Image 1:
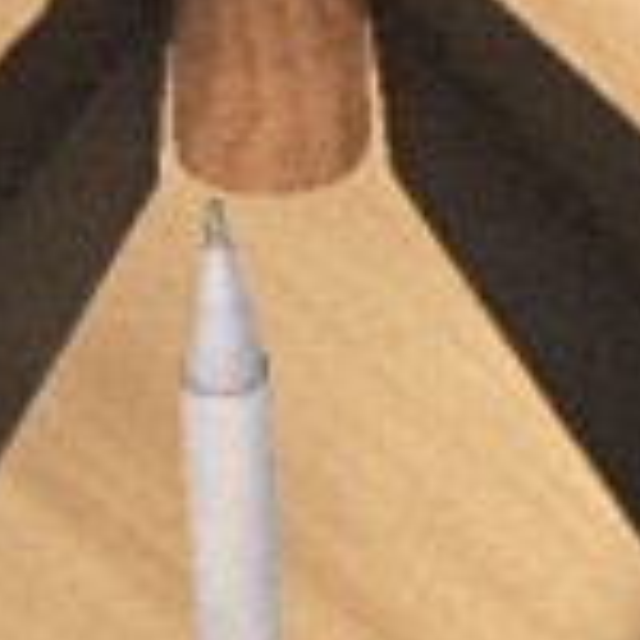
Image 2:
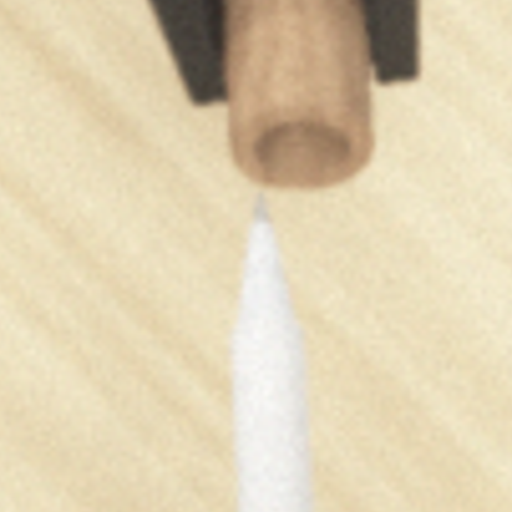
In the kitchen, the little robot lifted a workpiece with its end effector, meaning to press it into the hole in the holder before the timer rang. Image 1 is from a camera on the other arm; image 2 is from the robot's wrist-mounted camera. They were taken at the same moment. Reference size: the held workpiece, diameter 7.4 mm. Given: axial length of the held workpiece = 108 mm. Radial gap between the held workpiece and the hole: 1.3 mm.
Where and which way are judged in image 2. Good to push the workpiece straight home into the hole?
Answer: Not yet. Move the workpiece 4.6 mm to the right. Then guide it straight in.

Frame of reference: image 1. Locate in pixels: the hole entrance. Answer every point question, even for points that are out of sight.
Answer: (272, 142)

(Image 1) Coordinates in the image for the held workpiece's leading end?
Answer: (215, 201)

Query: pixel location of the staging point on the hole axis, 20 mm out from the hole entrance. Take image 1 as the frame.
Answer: (278, 357)

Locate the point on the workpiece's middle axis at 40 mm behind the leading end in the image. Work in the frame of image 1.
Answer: (235, 604)

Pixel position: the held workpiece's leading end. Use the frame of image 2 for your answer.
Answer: (260, 195)

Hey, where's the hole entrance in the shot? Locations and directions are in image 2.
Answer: (302, 149)

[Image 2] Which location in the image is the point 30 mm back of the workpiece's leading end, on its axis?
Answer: (274, 466)

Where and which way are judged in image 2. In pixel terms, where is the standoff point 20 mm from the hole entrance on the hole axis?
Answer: (310, 326)

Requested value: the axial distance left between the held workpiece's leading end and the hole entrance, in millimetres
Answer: 4.9 mm

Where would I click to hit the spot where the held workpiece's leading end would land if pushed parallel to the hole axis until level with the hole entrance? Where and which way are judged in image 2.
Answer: (258, 152)

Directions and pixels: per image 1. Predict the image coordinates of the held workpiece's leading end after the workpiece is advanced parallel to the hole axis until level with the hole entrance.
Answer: (212, 146)
